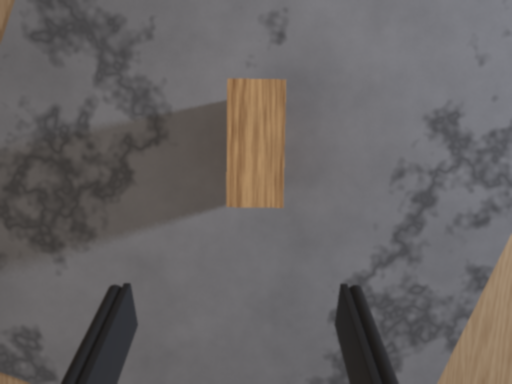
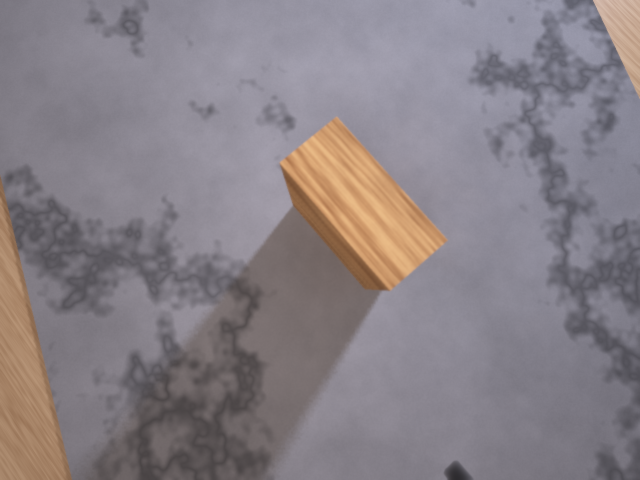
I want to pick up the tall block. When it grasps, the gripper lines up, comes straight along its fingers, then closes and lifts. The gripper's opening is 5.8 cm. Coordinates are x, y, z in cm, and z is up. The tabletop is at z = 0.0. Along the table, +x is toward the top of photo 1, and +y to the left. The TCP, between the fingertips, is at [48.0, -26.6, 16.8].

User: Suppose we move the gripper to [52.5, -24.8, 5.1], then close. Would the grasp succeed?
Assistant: No.

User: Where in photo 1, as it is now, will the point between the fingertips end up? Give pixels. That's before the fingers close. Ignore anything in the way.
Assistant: [213, 147]
